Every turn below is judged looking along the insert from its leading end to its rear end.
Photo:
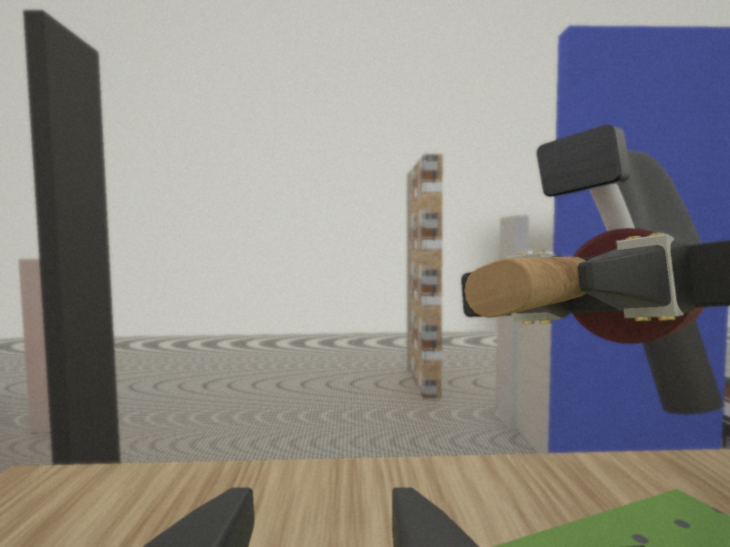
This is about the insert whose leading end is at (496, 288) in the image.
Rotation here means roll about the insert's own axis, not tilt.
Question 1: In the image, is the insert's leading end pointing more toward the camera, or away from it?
toward

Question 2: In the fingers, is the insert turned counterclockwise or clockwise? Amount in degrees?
counterclockwise, 13 degrees

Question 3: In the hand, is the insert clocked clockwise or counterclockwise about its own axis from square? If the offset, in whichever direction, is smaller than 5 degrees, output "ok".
counterclockwise
